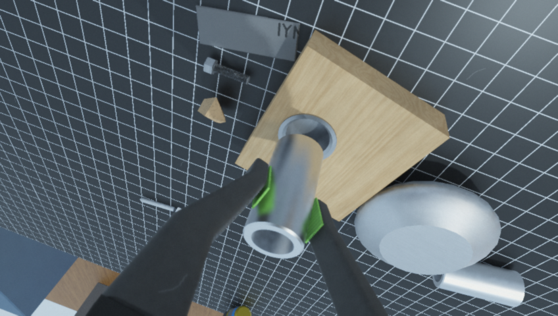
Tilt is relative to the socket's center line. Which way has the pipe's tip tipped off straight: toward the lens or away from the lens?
Toward the lens, by 2°.
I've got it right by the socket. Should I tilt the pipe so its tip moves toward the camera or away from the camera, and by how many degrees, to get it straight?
Tip away from the camera, 2°
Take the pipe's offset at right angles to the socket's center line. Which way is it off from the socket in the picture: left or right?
Left
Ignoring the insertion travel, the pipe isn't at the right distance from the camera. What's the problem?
It's too close to the camera.
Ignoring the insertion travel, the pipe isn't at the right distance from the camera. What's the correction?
Move it farther from the camera.
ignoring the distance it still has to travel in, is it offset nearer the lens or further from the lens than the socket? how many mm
nearer the lens, 5 mm
